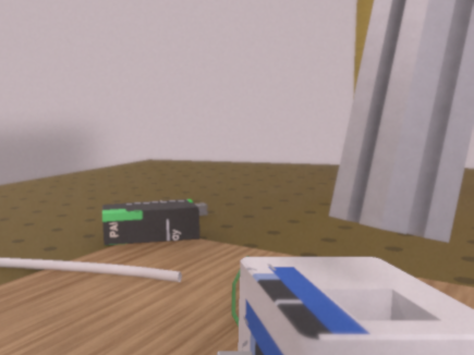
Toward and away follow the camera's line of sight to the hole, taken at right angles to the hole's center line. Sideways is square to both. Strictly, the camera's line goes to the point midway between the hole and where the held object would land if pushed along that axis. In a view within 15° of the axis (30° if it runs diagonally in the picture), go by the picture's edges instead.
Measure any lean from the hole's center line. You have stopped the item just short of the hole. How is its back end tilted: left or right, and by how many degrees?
Right, 7°
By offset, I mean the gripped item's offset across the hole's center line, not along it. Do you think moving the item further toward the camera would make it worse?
Yes
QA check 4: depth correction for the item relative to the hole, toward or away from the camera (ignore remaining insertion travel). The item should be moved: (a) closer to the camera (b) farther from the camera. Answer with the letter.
b
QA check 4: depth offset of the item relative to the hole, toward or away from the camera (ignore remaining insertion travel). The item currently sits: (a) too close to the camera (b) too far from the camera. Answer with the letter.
a
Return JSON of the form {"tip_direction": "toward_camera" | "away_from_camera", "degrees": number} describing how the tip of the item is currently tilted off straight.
{"tip_direction": "toward_camera", "degrees": 10}
